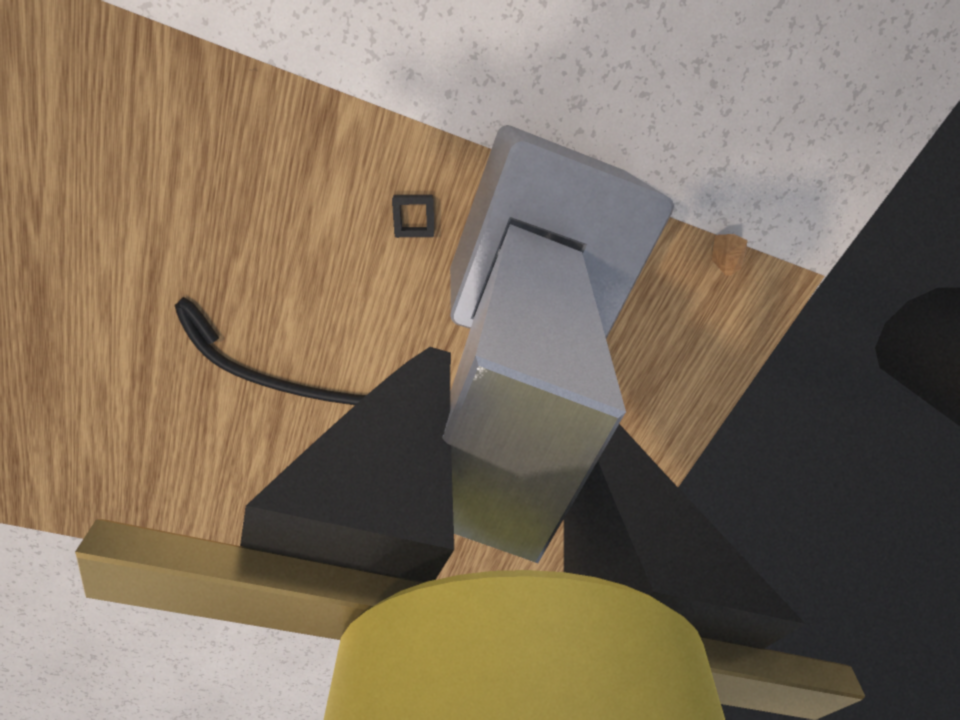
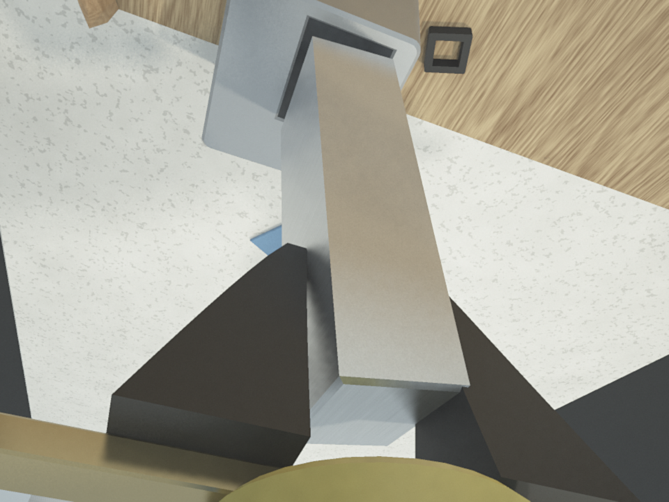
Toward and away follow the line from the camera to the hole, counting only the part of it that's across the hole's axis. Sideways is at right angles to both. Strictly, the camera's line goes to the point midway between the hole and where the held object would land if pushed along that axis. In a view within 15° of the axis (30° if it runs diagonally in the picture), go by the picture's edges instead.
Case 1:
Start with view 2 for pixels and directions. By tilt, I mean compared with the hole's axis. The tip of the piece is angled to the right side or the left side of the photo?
It is angled to the left side.
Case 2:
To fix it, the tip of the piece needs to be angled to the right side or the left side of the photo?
It needs to be angled to the right side.
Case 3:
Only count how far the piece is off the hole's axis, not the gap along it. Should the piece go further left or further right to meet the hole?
left
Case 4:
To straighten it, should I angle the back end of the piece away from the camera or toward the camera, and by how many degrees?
Toward the camera, 2 degrees
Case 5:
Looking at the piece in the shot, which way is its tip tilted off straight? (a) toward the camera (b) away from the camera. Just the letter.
a
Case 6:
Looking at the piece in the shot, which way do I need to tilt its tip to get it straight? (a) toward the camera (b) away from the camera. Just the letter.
b
